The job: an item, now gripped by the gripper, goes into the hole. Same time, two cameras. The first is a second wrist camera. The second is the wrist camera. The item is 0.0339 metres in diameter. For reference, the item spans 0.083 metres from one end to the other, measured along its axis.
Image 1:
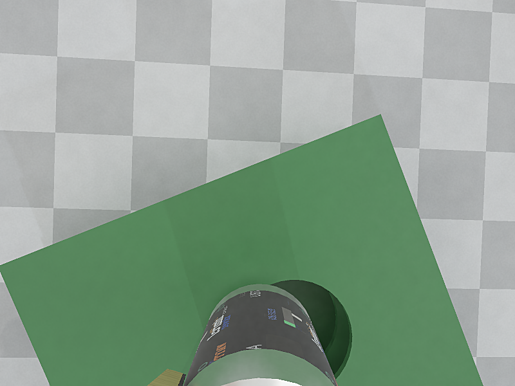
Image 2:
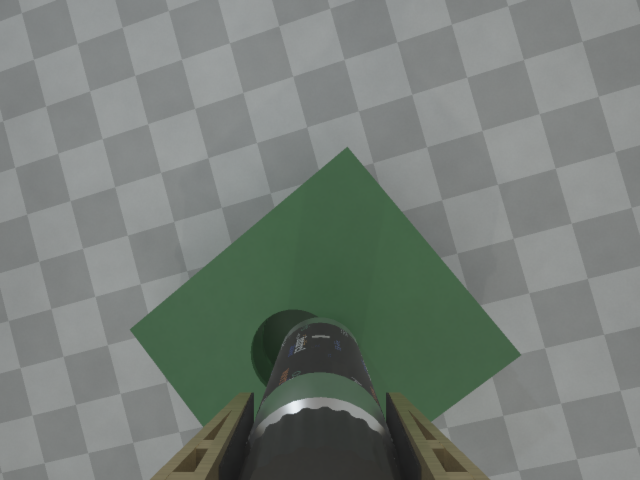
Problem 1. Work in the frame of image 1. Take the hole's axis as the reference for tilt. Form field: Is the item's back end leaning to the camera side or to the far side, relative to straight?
The back end leans 3° to the camera side.
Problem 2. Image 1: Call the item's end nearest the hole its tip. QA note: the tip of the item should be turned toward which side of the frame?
Left
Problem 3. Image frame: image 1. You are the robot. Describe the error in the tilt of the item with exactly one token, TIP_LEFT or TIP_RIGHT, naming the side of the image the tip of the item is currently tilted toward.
TIP_RIGHT
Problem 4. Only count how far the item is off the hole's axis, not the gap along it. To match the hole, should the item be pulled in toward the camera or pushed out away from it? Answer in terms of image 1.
Pushed out
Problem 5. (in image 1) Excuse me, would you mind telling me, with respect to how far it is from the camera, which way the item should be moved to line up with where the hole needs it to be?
Farther from the camera
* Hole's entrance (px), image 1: (293, 339)
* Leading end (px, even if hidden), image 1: (259, 335)
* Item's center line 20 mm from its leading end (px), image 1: (259, 360)
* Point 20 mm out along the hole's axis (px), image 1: (305, 366)
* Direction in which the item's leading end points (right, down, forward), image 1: [0.00, 0.00, 1.00]
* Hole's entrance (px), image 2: (294, 354)
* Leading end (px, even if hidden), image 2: (319, 355)
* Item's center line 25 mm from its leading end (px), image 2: (319, 381)
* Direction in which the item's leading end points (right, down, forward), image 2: [0.00, 0.00, 1.00]
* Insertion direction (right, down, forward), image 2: [0.09, 0.00, 1.00]
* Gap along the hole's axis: 2.6 mm
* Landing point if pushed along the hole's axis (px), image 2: (320, 353)
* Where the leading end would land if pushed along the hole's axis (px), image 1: (258, 332)
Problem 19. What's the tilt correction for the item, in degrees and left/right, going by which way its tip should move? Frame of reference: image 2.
5° right
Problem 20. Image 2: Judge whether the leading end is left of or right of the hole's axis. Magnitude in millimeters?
Right, 10.7 mm
